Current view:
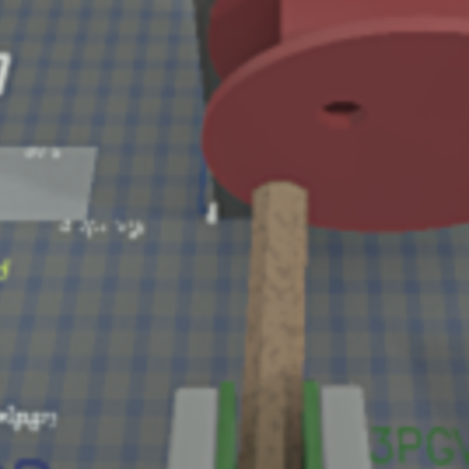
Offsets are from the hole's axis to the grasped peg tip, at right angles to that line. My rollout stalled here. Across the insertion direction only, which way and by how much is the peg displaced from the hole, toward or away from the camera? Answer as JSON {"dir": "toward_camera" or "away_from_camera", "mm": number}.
{"dir": "toward_camera", "mm": 3.8}

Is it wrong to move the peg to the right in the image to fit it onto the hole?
No

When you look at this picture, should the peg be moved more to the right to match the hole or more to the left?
right

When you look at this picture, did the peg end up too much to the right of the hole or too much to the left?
left

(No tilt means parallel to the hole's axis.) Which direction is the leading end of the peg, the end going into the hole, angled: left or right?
right

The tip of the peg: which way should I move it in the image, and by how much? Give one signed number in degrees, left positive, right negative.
2°

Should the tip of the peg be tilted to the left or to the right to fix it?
The tip should be tilted to the left.
